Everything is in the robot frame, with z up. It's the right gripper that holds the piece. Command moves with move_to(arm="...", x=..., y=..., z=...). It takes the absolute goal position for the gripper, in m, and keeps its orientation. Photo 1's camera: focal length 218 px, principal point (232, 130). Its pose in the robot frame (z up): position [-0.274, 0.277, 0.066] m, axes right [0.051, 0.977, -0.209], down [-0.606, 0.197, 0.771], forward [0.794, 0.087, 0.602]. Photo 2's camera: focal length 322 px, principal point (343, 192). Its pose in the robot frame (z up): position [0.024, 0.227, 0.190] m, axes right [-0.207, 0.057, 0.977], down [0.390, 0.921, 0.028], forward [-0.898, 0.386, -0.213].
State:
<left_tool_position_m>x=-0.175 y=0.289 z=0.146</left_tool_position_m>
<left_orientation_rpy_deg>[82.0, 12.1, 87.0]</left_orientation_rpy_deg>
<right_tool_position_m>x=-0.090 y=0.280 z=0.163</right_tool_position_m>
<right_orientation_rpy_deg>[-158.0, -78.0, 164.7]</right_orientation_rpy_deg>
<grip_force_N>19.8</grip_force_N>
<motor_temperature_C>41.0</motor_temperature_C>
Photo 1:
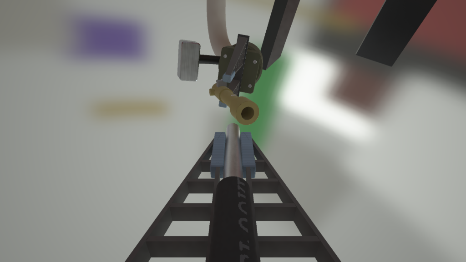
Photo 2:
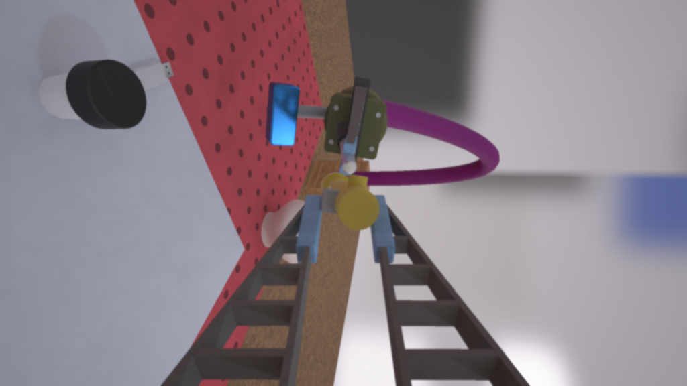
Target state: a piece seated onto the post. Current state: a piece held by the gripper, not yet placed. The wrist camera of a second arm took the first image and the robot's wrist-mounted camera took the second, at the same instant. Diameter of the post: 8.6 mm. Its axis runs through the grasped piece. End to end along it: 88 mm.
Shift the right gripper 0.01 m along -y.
move_to(arm="right", x=-0.090, y=0.270, z=0.163)
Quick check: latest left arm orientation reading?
[82.0, 12.1, 87.0]
